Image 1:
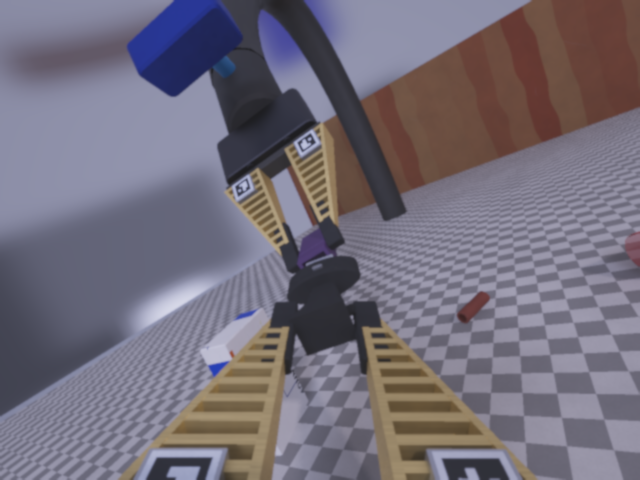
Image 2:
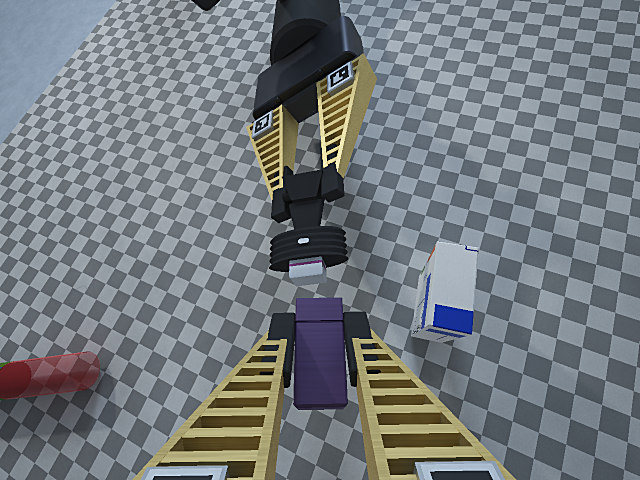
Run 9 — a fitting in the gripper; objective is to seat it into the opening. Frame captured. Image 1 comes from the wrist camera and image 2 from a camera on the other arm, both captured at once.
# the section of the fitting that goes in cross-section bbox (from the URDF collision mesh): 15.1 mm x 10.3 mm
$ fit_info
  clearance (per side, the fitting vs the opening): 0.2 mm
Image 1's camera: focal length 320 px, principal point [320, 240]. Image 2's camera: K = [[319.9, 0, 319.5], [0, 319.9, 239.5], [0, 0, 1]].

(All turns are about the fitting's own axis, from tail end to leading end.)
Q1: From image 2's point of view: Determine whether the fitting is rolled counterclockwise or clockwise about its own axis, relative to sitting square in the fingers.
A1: clockwise
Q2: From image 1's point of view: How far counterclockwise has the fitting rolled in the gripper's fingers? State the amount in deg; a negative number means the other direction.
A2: 21
